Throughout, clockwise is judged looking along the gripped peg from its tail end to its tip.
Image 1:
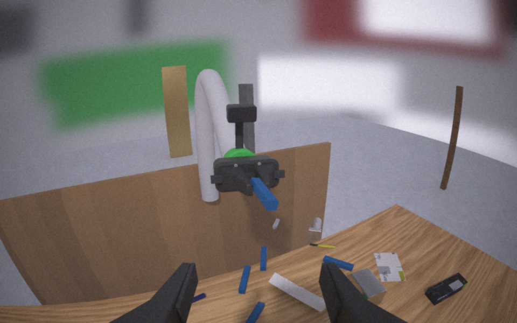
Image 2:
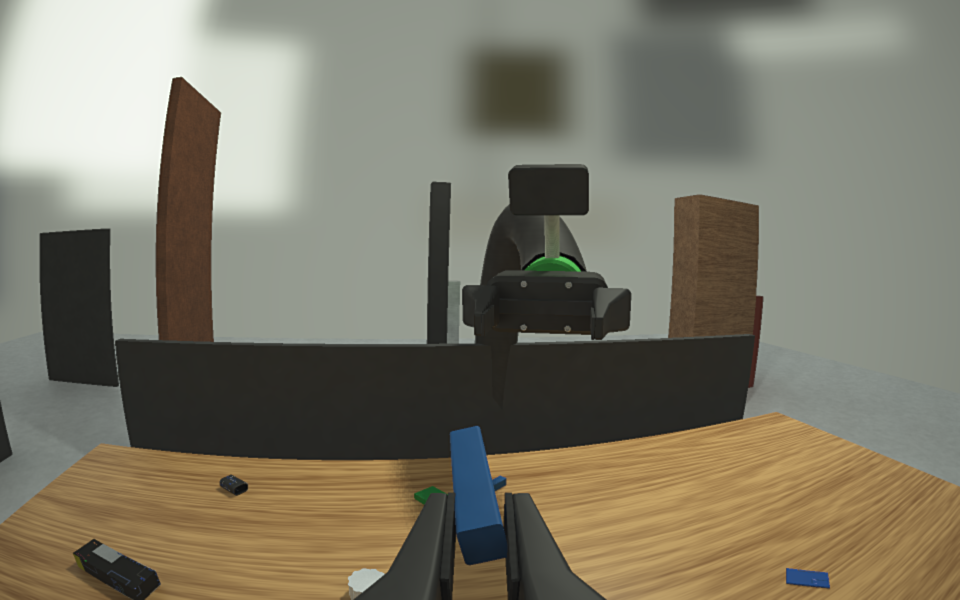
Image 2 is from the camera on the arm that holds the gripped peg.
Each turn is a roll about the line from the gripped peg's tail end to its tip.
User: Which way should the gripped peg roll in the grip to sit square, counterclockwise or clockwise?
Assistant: clockwise
